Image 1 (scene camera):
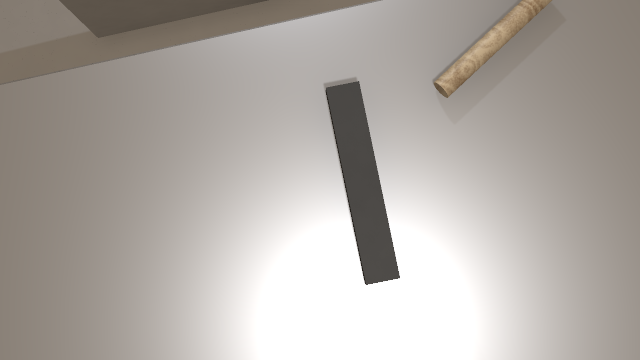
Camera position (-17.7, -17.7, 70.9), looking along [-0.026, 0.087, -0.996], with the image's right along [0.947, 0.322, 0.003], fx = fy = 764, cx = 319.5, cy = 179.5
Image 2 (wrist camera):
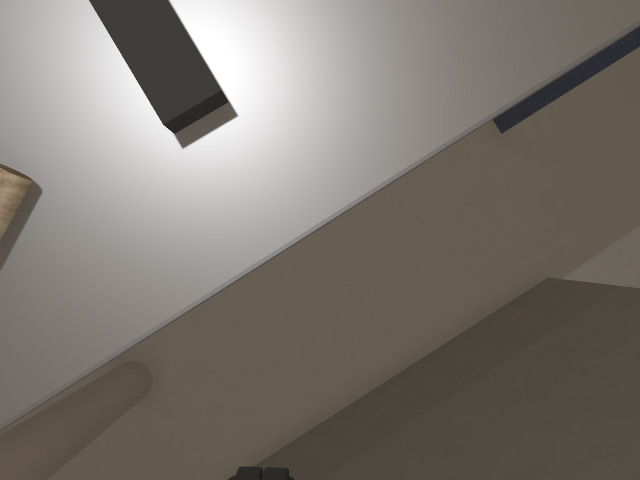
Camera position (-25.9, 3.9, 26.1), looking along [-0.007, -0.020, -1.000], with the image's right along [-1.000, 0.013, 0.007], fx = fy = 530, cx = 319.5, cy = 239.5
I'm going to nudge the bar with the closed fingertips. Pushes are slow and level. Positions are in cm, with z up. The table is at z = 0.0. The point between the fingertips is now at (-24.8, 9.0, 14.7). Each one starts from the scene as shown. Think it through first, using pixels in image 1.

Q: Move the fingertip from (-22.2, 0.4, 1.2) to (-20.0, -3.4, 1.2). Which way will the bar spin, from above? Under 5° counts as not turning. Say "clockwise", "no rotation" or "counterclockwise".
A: Center of mass: (362, 182)
Path: (334, 49) to (343, 93)
The line of the push goes through the center of mass.
That leaves almost no lever to turn it.
Answer: no rotation

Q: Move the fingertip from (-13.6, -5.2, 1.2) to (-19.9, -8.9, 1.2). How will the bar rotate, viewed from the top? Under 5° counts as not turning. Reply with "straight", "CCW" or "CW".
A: Center of mass: (362, 182)
Path: (402, 134) to (325, 149)
Looking along the push, its line passes 3.6 cm right of the center of mass.
Pushing on the right turns it counterclockwise.
Answer: CCW

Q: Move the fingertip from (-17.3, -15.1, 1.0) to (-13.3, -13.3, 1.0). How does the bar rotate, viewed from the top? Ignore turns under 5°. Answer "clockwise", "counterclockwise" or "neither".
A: Center of mass: (362, 182)
Path: (331, 223) to (378, 218)
Looking along the push, its line passes 3.4 cm right of the center of mass.
Pushing on the right turns it counterclockwise.
Answer: counterclockwise

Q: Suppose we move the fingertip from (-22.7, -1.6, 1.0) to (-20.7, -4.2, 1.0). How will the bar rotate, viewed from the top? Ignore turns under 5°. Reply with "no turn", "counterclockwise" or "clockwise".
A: Center of mass: (362, 182)
Path: (322, 68) to (333, 100)
The line of the push goes through the center of mass.
That leaves almost no lever to turn it.
Answer: no turn
